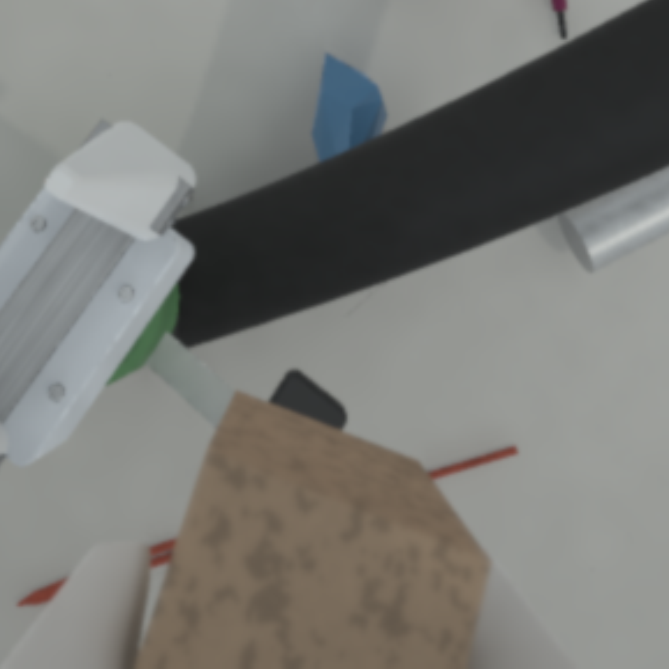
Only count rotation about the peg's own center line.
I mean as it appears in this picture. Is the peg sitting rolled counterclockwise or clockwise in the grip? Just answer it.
Clockwise
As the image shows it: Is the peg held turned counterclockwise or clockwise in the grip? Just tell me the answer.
Clockwise
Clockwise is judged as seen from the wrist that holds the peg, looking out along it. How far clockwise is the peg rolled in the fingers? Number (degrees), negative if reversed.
19
